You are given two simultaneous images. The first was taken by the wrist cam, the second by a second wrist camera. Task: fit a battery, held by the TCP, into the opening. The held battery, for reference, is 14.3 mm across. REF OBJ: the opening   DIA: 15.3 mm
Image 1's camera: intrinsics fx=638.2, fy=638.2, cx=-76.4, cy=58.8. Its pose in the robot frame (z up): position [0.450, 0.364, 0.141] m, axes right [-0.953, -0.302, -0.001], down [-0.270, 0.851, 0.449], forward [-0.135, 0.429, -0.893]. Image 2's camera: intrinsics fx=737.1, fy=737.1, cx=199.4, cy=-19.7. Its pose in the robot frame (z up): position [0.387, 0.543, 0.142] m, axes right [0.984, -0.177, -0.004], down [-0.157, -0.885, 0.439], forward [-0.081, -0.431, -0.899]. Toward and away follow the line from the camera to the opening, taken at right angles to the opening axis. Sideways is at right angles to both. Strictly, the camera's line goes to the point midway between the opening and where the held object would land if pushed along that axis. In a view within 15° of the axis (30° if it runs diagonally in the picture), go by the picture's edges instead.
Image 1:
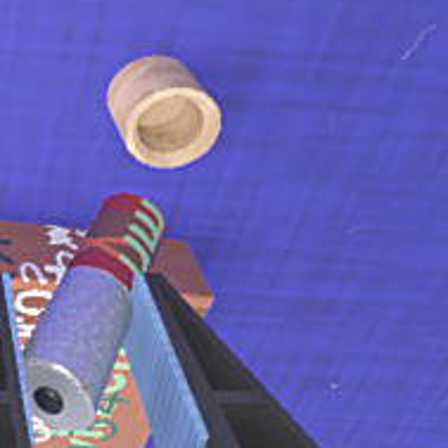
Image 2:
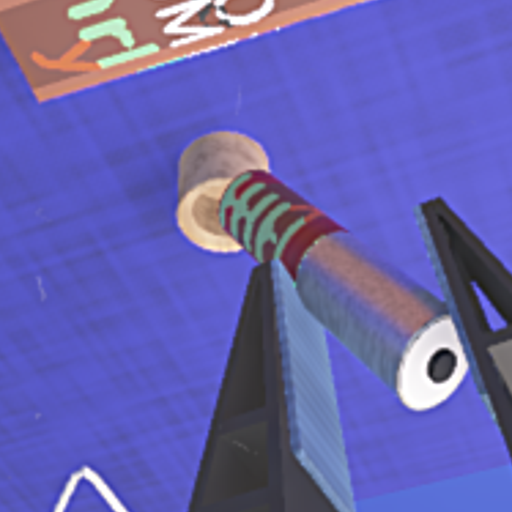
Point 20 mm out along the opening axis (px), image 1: x=207, y=184
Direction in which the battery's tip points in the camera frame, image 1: [0.51, -0.37, 0.77]
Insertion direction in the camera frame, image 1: [0.00, -0.45, 0.89]
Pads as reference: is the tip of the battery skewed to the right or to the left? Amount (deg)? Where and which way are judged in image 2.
Left, 31°
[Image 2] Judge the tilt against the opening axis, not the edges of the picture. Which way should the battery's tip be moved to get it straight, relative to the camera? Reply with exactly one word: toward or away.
toward
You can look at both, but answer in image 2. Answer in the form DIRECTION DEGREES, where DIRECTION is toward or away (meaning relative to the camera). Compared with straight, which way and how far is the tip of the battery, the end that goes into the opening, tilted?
away 13
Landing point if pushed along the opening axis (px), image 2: x=245, y=154
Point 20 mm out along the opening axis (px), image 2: x=228, y=289
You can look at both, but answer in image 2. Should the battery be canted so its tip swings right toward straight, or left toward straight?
Right
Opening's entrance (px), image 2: x=225, y=216
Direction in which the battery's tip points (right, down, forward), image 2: [-0.46, -0.18, 0.87]
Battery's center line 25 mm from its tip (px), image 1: x=97, y=294
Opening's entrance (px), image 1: x=173, y=129
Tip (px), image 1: x=132, y=219
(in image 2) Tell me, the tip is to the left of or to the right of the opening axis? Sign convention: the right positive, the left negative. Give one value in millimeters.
5
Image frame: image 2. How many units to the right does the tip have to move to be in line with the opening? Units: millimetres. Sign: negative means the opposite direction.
-5
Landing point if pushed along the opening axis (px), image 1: x=114, y=178
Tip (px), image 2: x=249, y=202
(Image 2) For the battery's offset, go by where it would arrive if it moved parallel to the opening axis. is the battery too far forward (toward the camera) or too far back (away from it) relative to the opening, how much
too far forward, 17 mm
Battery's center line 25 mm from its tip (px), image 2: x=326, y=268
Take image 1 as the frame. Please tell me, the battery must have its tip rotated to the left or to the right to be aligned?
To the left.
